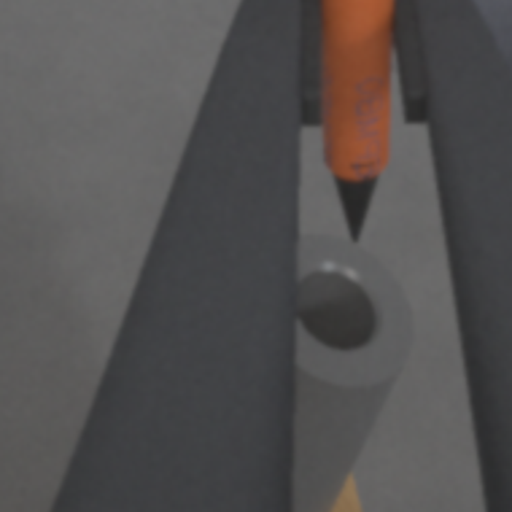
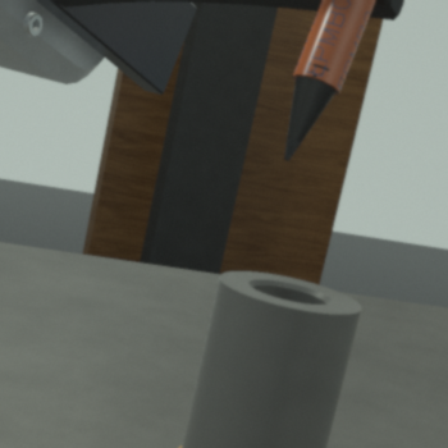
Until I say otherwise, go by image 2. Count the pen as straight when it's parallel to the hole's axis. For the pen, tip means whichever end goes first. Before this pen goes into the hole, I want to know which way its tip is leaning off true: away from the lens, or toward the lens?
Toward the lens
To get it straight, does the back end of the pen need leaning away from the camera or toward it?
Toward the camera
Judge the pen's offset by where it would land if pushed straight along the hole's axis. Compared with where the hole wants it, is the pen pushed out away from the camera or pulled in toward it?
Pushed out
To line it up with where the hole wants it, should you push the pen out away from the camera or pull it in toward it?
Pull in
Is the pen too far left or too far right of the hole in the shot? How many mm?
Left, 5.5 mm
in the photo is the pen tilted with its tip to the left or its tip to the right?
left
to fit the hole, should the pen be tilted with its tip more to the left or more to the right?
right
